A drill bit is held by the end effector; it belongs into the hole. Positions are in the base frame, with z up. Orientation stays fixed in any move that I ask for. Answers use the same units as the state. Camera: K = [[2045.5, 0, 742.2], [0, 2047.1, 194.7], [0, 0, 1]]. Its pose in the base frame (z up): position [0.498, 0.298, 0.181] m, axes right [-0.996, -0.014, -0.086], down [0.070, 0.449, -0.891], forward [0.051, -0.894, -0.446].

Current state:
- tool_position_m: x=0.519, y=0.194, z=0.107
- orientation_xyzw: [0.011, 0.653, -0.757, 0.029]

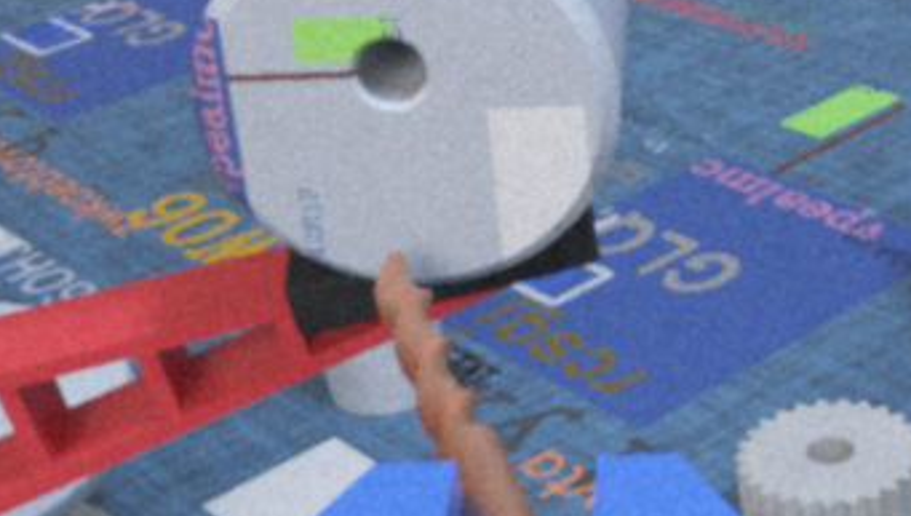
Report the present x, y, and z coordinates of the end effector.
x=0.519, y=0.194, z=0.107
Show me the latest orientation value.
[0.011, 0.653, -0.757, 0.029]
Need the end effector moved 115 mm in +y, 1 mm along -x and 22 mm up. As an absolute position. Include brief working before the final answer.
Now at x=0.519, y=0.194, z=0.107
Move by x=-0.001, y=0.115, z=0.022
x: 0.519 - 0.001 = 0.518
y: 0.194 + 0.115 = 0.309
z: 0.107 + 0.022 = 0.129
Answer: x=0.518, y=0.309, z=0.129
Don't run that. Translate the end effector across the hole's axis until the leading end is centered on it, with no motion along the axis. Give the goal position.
x=0.517, y=0.195, z=0.123
